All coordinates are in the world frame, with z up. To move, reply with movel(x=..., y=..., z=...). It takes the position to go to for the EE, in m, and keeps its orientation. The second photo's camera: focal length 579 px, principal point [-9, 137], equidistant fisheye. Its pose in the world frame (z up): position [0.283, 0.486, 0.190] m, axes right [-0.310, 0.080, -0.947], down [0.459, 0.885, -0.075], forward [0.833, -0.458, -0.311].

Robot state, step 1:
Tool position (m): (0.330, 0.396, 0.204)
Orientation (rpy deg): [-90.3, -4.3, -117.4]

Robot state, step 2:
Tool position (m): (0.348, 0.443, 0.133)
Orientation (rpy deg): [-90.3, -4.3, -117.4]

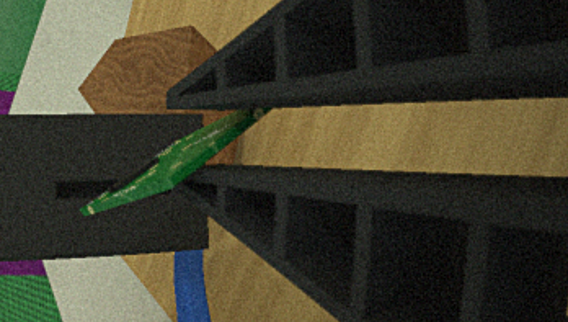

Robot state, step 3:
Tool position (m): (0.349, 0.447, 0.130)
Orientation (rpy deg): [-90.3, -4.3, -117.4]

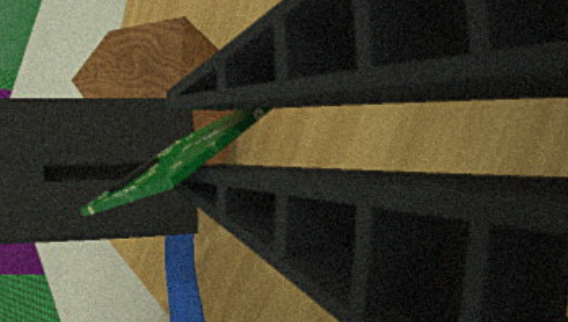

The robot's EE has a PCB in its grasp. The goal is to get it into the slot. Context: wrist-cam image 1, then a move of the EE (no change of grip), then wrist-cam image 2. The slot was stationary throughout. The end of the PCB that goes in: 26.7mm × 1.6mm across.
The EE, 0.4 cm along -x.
movel(x=0.345, y=0.447, z=0.130)
